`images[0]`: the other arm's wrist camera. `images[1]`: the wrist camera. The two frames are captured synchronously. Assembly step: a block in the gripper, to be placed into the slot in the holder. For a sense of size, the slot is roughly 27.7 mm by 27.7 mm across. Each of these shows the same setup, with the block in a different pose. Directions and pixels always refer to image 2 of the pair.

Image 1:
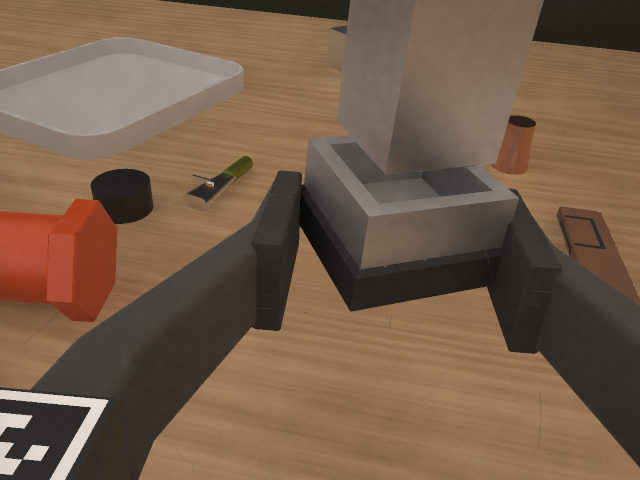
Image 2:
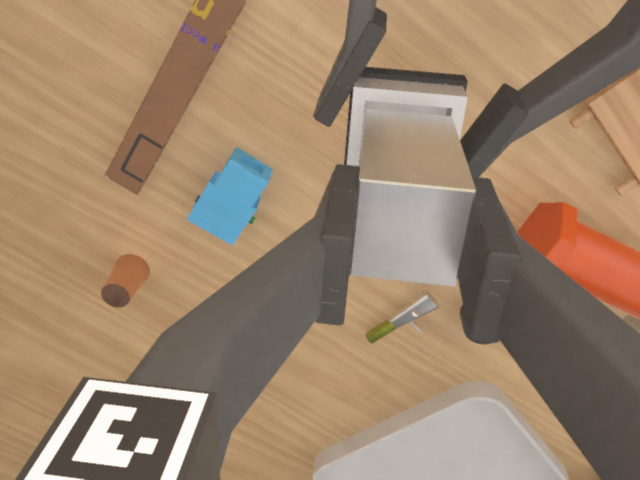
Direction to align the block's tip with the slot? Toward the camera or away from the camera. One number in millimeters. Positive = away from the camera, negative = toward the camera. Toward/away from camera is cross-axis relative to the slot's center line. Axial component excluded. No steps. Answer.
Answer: 0.0
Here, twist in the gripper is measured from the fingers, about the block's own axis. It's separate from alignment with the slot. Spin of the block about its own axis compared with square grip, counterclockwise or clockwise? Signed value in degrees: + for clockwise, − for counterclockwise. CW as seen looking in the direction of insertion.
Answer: 0
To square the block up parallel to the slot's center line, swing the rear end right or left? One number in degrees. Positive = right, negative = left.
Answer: 0
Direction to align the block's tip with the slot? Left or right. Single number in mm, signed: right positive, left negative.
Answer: 0.0
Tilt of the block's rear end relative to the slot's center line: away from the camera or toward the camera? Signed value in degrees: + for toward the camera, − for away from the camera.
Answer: 0
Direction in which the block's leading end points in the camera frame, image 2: [0.10, -0.47, 0.88]
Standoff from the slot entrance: 5.9 mm

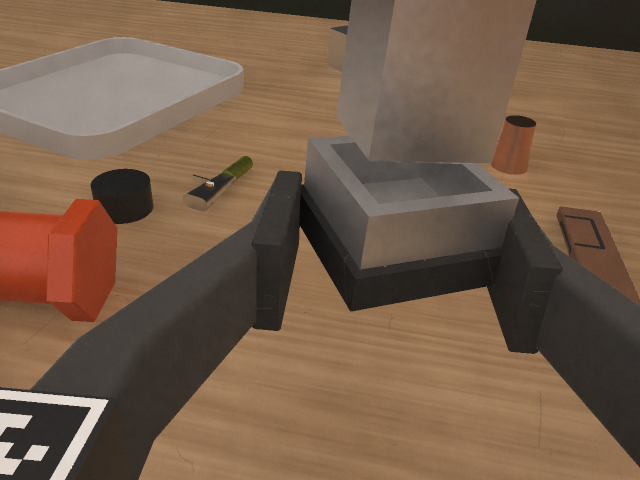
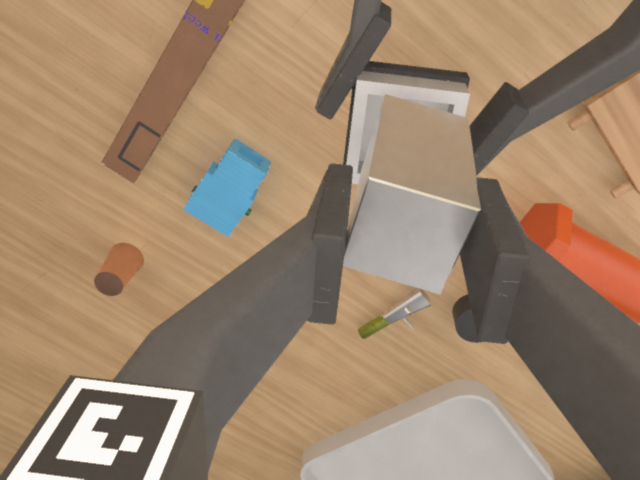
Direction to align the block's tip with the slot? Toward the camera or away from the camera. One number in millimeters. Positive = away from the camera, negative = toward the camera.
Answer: 1.3
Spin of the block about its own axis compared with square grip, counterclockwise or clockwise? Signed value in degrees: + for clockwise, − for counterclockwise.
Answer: 10
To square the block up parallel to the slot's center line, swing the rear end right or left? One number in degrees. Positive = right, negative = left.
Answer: 4
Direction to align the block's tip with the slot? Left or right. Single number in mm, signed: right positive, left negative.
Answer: -2.7
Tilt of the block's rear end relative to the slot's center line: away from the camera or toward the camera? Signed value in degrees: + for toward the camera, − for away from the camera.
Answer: -4
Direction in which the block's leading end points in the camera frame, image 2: [0.16, -0.54, 0.83]
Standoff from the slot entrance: 7.5 mm

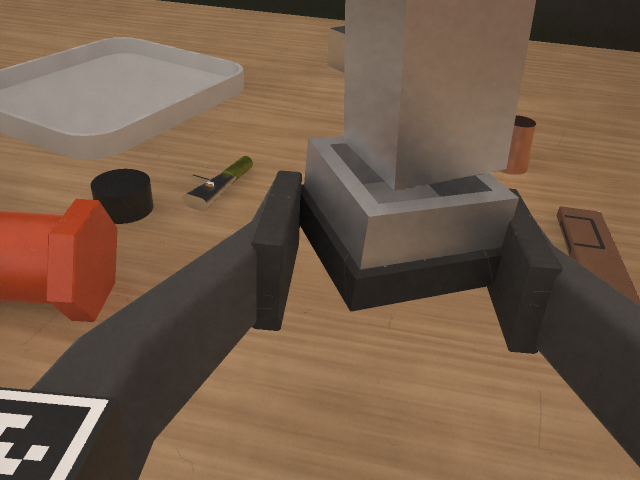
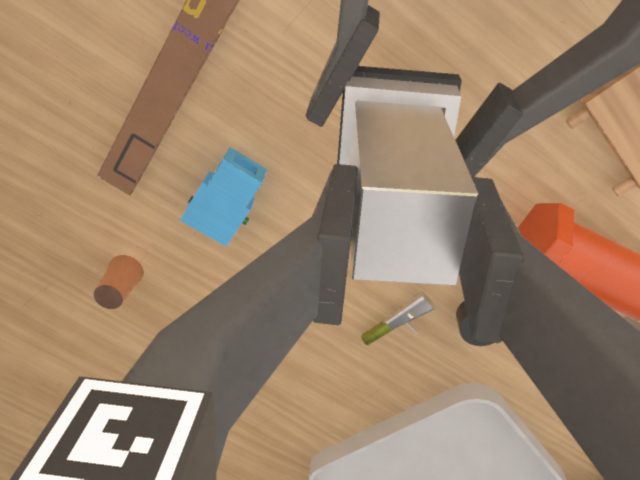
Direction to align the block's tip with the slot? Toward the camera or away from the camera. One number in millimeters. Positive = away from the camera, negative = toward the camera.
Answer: 2.3
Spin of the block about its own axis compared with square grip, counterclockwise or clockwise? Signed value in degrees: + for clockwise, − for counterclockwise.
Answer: 0
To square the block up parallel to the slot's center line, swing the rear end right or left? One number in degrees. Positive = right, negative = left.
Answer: -4
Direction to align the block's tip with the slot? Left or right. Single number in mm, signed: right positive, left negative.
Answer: 1.2
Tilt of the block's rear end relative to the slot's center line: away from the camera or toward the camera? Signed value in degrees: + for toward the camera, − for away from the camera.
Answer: -5
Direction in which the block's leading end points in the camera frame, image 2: [0.02, -0.54, 0.84]
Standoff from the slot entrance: 3.4 mm
